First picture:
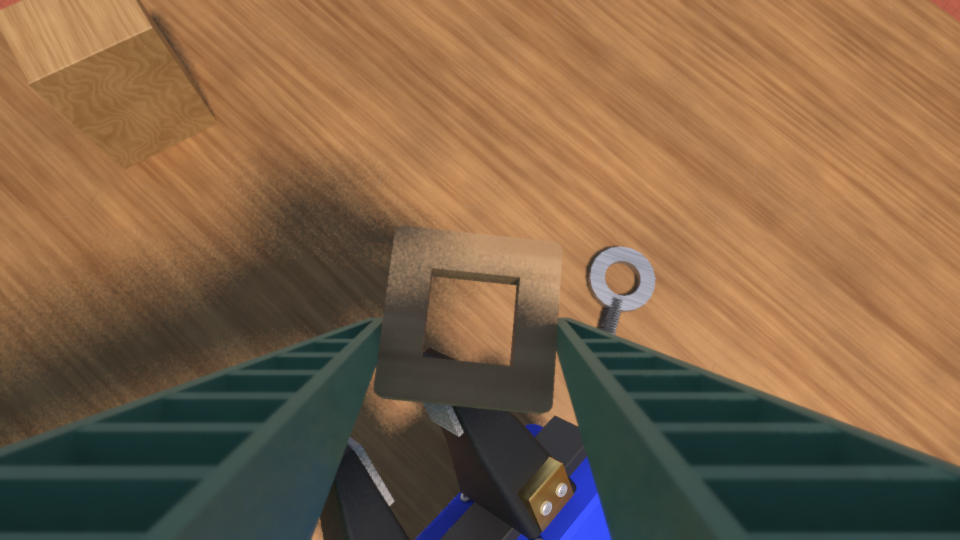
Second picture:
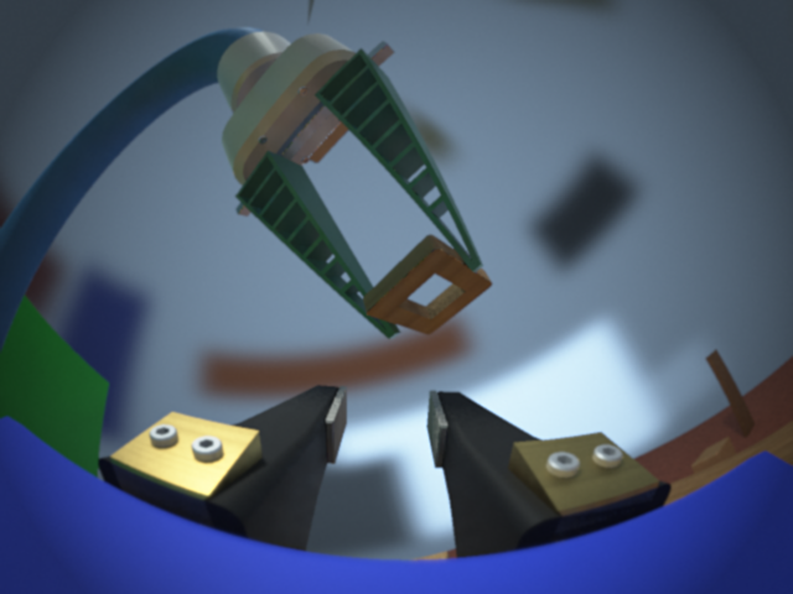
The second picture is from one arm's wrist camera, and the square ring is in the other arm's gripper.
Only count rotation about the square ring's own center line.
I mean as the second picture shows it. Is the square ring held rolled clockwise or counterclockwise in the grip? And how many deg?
5° counterclockwise
